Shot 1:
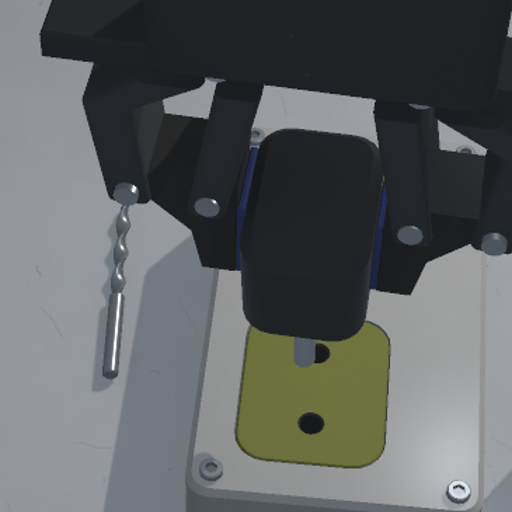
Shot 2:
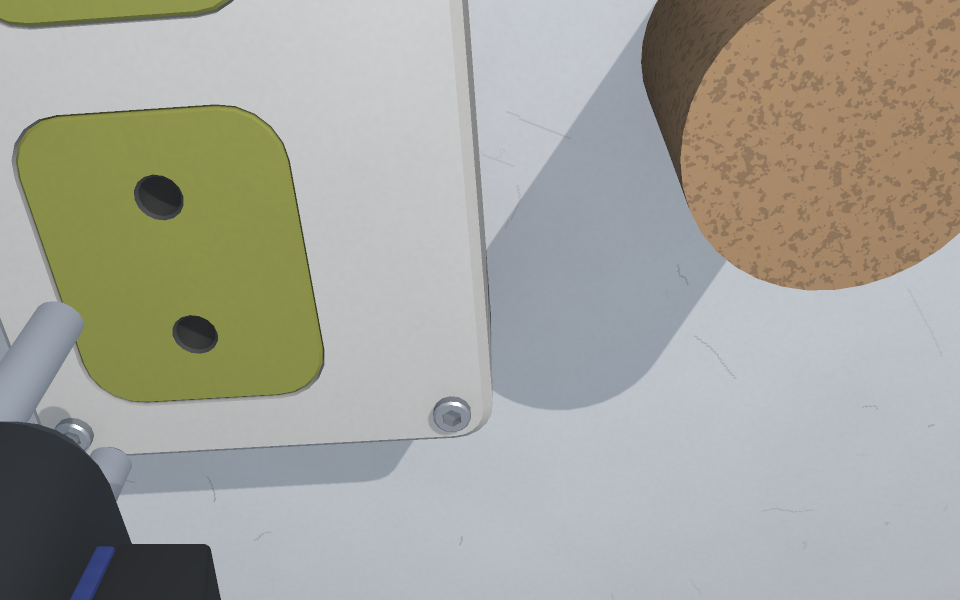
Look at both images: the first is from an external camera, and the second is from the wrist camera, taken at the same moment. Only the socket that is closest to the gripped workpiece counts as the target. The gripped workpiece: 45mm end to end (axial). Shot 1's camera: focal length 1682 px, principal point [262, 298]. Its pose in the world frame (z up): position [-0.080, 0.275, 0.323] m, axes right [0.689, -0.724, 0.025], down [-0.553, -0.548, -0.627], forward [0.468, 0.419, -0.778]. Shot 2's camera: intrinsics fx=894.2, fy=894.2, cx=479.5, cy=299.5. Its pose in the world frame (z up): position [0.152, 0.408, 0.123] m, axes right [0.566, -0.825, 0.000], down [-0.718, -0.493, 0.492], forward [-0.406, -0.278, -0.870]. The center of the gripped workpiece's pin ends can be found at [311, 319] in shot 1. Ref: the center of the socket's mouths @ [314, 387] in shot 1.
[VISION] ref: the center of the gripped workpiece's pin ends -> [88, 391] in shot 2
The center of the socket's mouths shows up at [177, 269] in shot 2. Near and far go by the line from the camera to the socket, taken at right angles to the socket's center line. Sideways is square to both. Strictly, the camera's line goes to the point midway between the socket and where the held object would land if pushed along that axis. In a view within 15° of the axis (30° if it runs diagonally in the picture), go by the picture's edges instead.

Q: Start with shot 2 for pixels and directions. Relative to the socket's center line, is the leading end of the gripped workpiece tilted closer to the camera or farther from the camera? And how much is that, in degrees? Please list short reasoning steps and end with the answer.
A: If it were straight, the gripped workpiece would be seen about 42° from end-on
It's seen about 48° from end-on
Its tail end leans 48 - 42 = 6° farther from the camera, so its leading end points closer to the camera
=> Closer, 6 degrees
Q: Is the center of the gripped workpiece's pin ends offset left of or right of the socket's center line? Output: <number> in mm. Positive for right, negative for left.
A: -0.9
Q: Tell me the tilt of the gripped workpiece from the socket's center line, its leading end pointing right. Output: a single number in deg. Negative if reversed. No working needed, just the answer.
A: -4
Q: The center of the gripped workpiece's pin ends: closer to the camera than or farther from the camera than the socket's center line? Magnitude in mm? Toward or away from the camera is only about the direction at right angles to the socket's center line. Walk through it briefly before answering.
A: Shot 2: leading end at [88, 391], socket at [177, 269]
Shot 1: leading end at [311, 319], socket at [314, 387]
Let g be the gap along the axis, d the offset away from shot 2's camera, and s the offset to the right in shot 2
s ≈ -0.9 mm
In shot 2 it looks 14.9 mm out along the axis: 0.54 g + 0.84 d + 0.01 s = 14.9
In shot 1 it looks 13.9 mm out along the axis: 0.59 g - 0.61 d - 0.53 s = 13.9
Solving: g = 24.7 mm, d = 1.9 mm
=> Farther, 1.9 mm
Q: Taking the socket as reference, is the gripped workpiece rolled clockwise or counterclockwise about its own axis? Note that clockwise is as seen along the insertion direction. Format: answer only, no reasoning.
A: Clockwise
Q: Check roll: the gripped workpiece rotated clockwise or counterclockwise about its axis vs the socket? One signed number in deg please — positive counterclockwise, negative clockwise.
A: -4
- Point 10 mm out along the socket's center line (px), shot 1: [316, 360]
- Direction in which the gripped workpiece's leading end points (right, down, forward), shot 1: [0.02, 0.52, 0.85]
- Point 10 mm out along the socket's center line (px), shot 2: [151, 309]
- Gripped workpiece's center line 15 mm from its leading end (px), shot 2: [24, 510]
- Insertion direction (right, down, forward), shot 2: [0.00, -0.49, 0.87]
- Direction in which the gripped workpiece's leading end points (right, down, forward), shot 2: [0.02, -0.60, 0.80]
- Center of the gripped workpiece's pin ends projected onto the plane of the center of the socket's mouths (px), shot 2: [164, 275]
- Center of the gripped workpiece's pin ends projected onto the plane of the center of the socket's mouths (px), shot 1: [305, 389]
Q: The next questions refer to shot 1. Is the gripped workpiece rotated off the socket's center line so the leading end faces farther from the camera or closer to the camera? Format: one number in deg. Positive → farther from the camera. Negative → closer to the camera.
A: 7
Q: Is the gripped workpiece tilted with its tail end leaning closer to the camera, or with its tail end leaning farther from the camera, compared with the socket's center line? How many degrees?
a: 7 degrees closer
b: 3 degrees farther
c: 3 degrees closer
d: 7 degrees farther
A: a
